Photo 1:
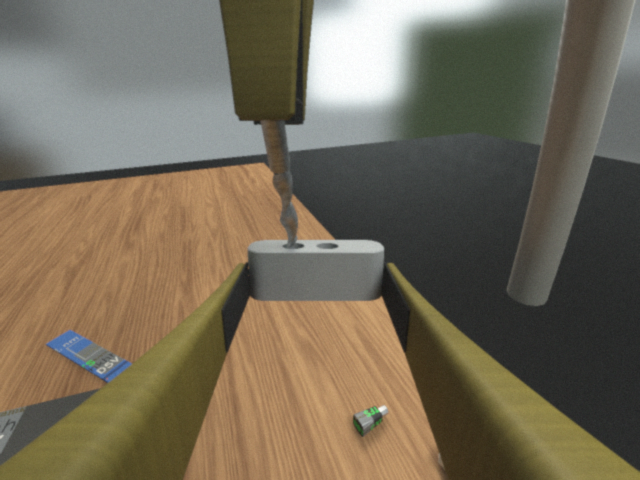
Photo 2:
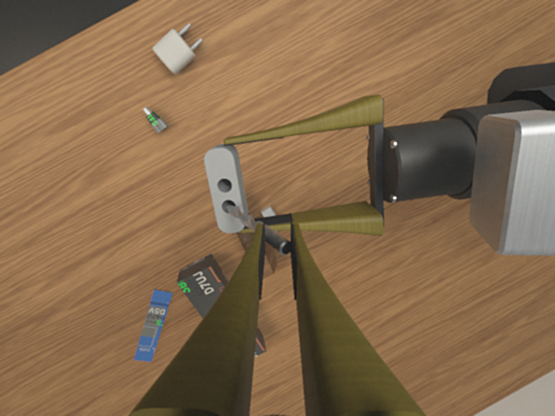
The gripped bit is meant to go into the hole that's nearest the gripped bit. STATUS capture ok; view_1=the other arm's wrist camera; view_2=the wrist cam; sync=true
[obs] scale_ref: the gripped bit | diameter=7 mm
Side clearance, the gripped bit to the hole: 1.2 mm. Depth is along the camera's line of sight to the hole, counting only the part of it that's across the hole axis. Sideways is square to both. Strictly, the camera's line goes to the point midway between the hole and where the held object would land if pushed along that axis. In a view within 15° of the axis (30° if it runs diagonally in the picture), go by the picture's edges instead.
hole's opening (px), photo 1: (293, 245)
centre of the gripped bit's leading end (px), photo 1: (292, 241)
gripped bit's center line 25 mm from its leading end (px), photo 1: (284, 193)
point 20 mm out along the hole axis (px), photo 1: (292, 198)
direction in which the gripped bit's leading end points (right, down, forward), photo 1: [0.06, 0.69, 0.72]
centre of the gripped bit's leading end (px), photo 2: (231, 207)
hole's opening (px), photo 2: (228, 206)
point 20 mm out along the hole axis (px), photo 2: (223, 218)
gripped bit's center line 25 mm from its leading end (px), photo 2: (248, 220)
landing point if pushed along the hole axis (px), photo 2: (232, 206)
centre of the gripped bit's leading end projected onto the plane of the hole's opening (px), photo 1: (292, 247)
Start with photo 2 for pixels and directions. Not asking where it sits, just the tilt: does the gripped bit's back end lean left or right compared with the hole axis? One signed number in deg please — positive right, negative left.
27.9
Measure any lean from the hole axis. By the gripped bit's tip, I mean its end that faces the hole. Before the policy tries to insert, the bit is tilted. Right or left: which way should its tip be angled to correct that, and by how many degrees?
Right, 27.9 degrees
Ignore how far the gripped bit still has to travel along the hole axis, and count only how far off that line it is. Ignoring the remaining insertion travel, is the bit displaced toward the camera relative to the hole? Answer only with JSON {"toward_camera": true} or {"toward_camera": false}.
{"toward_camera": true}
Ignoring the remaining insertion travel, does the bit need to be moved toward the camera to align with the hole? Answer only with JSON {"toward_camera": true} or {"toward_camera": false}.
{"toward_camera": false}
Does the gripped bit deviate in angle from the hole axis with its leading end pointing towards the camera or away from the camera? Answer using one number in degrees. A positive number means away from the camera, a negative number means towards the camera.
15.6
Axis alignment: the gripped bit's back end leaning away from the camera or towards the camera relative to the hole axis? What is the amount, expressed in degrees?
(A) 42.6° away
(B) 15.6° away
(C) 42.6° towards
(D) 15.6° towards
D
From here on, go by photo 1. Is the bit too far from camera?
No
